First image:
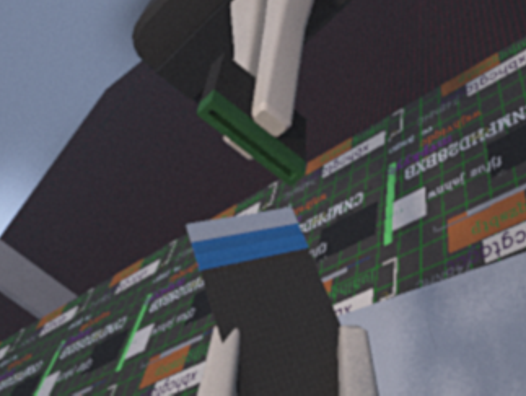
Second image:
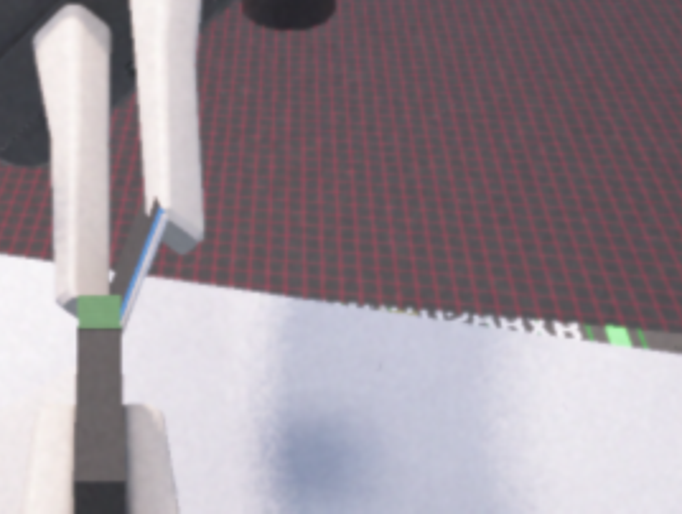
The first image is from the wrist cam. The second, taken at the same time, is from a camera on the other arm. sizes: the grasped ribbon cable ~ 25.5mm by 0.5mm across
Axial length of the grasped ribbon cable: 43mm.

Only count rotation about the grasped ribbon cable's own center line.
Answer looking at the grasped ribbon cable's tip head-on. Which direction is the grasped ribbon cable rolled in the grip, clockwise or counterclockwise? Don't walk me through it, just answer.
counterclockwise

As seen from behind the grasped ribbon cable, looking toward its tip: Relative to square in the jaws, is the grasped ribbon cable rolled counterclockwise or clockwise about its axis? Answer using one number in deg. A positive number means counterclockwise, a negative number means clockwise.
-25

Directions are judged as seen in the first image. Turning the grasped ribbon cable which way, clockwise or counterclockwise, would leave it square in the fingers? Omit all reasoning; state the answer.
counterclockwise
